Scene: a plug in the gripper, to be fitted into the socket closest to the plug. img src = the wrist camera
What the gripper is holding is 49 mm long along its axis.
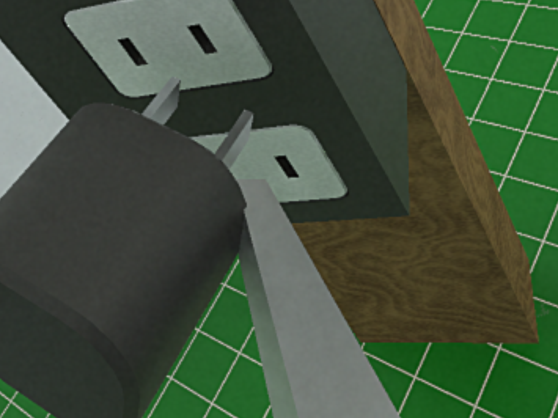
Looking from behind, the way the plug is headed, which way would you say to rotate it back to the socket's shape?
Counterclockwise.
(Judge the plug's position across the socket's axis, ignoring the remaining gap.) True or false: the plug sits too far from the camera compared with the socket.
True
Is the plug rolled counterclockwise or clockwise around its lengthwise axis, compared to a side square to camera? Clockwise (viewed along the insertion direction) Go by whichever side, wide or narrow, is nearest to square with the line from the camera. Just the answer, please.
counterclockwise
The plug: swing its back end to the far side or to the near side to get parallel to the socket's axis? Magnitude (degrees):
far side, 7°
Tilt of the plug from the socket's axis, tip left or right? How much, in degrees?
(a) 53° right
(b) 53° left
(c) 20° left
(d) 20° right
d
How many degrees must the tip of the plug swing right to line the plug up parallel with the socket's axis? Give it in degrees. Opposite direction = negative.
-20
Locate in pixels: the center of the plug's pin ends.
(211, 106)
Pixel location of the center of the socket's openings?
(166, 45)
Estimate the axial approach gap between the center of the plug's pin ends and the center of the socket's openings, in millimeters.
6.3 mm
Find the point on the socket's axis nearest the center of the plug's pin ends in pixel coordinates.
(160, 76)
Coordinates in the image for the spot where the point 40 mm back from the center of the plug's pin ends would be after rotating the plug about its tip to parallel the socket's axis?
(168, 360)
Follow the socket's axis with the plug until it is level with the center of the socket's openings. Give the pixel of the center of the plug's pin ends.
(216, 75)
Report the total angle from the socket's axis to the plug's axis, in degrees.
21°
